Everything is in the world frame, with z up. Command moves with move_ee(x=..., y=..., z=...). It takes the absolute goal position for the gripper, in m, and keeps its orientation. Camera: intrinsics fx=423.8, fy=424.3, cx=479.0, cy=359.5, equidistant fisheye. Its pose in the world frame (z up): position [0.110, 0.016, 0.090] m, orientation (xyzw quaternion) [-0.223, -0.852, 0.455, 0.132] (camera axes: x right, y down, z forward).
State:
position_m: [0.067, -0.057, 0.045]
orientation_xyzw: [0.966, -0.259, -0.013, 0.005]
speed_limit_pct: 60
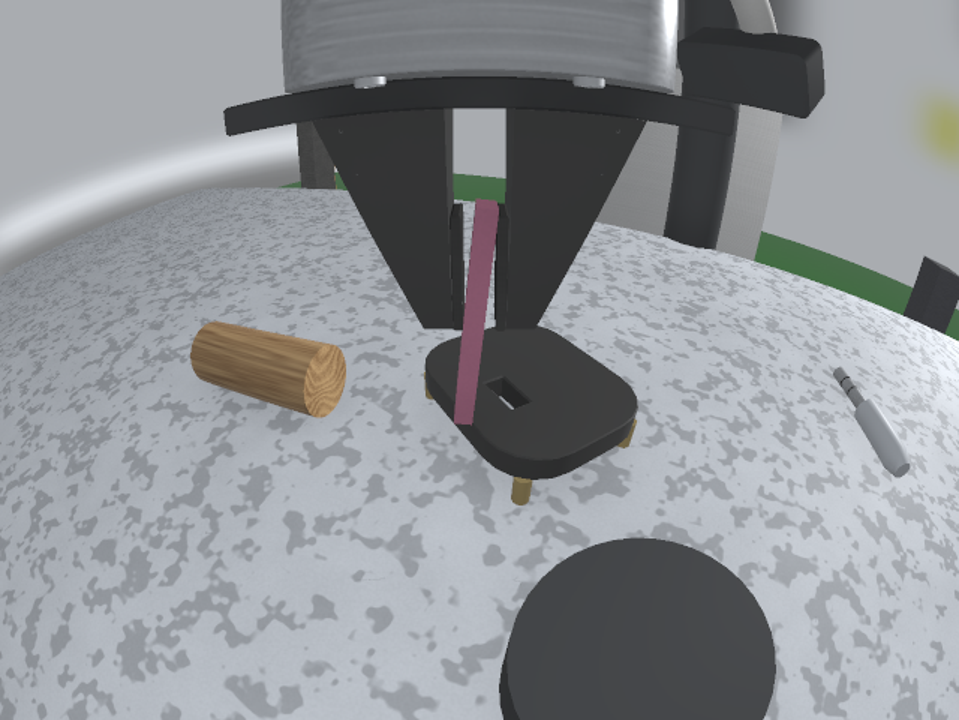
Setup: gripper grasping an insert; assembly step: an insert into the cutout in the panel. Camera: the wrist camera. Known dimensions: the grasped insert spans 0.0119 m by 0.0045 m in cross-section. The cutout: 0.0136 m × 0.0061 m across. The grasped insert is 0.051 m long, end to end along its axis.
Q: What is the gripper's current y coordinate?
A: -0.057

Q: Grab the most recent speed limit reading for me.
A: 60%
